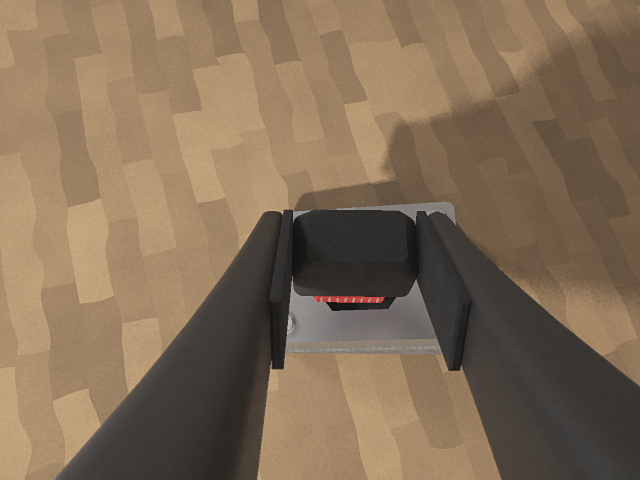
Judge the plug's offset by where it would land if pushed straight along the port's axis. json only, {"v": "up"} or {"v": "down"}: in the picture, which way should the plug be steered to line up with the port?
{"v": "up"}

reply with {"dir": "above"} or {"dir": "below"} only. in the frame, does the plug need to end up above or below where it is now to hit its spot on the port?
{"dir": "above"}

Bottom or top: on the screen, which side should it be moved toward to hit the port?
top

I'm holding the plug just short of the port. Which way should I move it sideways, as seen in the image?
Right.

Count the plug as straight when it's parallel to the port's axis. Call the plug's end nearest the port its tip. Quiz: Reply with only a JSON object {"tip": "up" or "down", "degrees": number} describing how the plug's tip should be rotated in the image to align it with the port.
{"tip": "up", "degrees": 5.2}

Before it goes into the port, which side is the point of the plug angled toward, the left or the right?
It's angled toward the left.
